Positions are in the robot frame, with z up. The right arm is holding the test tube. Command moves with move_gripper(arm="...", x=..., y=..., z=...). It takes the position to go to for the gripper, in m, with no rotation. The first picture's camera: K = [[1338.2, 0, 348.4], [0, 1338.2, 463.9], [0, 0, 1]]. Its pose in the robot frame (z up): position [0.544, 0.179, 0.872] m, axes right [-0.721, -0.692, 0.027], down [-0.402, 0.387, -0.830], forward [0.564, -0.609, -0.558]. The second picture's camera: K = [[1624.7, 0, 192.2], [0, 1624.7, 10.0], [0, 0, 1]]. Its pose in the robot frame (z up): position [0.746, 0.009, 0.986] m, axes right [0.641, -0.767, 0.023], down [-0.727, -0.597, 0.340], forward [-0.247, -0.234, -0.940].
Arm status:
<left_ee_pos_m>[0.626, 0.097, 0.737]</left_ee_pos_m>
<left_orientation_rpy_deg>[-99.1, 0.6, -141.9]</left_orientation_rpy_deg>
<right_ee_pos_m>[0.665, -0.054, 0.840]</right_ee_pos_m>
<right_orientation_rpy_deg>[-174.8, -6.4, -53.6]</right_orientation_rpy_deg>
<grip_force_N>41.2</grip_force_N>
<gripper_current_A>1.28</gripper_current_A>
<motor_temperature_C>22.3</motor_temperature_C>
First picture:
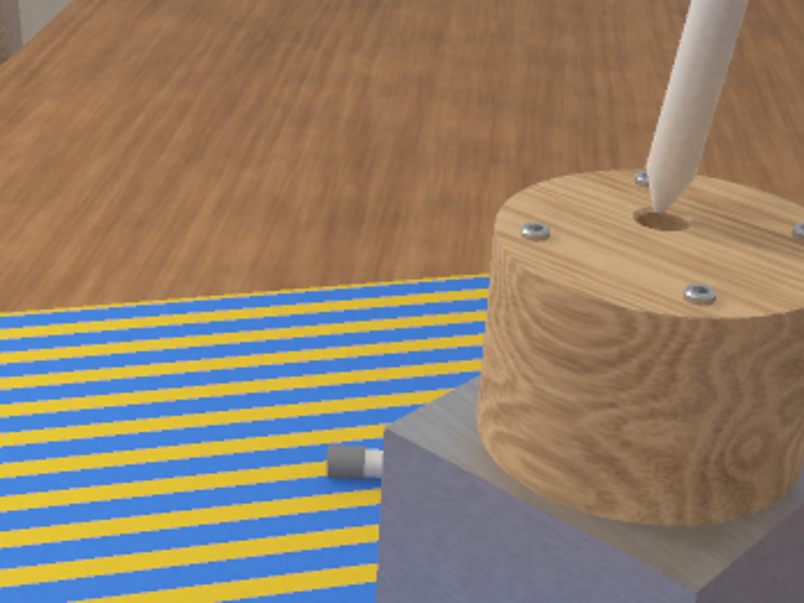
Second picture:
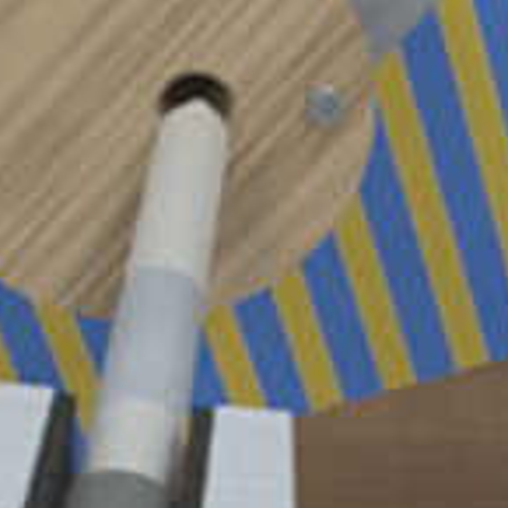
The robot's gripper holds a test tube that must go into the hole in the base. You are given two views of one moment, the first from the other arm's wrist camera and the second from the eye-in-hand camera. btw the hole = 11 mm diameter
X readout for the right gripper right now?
0.665
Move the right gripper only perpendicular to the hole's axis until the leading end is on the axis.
move_gripper(arm="right", x=0.664, y=-0.054, z=0.840)
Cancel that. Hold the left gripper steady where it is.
move_gripper(arm="left", x=0.626, y=0.097, z=0.737)
